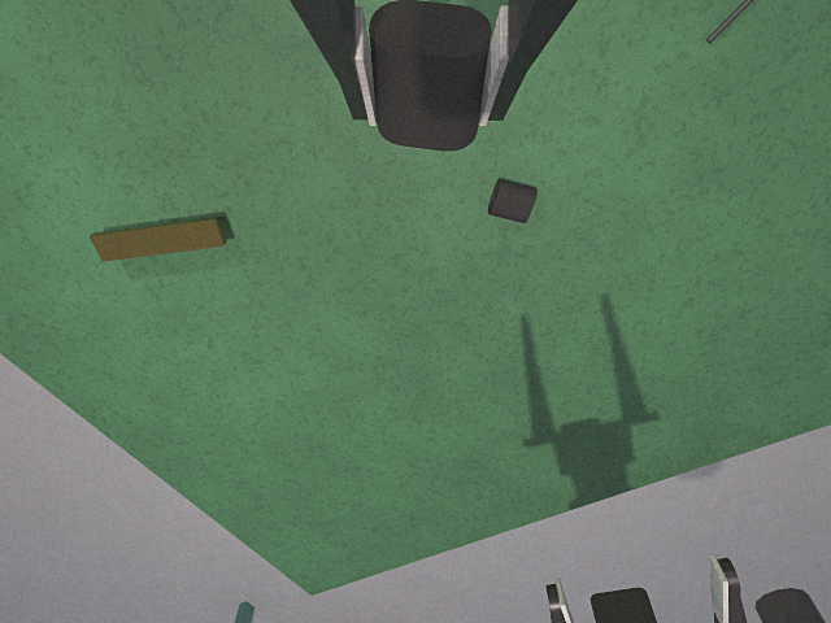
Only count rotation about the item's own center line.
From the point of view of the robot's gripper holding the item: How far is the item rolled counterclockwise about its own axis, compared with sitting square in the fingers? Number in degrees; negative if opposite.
-10

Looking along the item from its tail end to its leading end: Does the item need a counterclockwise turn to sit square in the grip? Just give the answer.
yes

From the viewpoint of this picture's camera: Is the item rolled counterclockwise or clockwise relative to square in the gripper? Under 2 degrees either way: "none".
clockwise

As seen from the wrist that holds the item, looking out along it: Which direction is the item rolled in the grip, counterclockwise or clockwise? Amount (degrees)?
clockwise, 10 degrees
